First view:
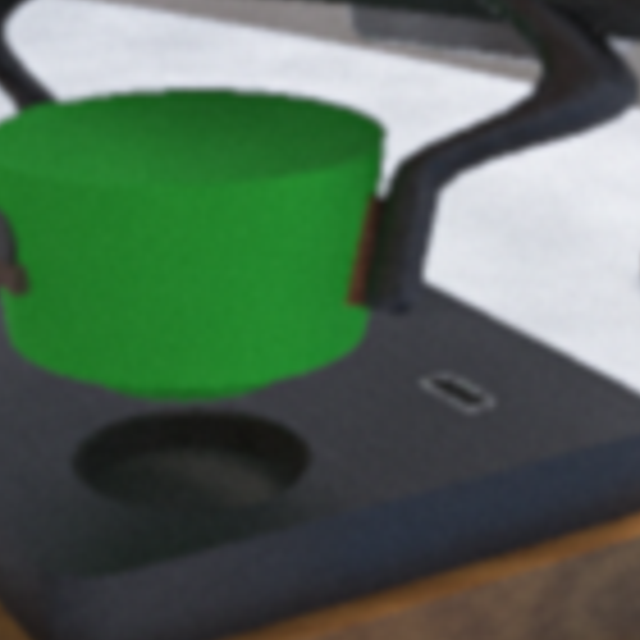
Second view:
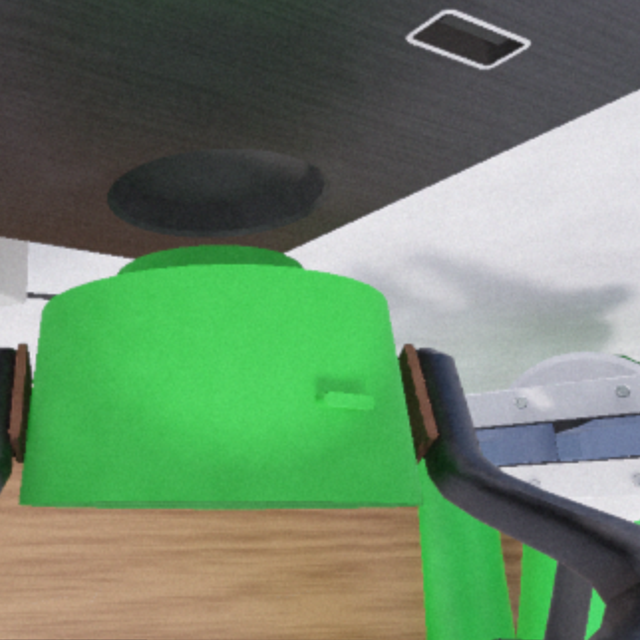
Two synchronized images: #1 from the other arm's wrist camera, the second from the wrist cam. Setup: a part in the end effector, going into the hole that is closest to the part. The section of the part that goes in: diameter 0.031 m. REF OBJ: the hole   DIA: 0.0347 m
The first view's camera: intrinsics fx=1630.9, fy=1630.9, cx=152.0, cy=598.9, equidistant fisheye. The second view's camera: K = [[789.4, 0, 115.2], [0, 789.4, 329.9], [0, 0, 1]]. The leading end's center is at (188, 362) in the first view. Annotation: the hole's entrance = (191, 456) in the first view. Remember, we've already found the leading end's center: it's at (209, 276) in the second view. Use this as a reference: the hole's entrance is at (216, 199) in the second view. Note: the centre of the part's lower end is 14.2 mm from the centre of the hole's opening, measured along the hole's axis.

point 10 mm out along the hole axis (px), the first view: (190, 395)
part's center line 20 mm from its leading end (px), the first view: (184, 234)
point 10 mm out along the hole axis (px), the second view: (218, 256)
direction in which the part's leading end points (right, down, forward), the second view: [0.00, -0.97, 0.24]
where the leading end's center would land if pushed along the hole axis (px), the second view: (207, 193)
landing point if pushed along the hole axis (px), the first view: (190, 448)
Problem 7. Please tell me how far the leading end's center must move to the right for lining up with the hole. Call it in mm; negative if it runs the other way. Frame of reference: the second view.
1.6
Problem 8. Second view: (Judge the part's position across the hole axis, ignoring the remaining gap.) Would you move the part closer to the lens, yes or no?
No
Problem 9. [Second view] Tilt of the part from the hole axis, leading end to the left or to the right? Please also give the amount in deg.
0°
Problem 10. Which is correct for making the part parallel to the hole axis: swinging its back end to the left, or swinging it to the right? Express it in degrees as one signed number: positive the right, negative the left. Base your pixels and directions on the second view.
0
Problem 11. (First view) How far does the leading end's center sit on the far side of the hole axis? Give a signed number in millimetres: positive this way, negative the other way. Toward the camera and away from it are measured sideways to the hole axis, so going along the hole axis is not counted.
2.9
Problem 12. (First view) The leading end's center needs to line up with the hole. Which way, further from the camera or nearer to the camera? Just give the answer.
nearer
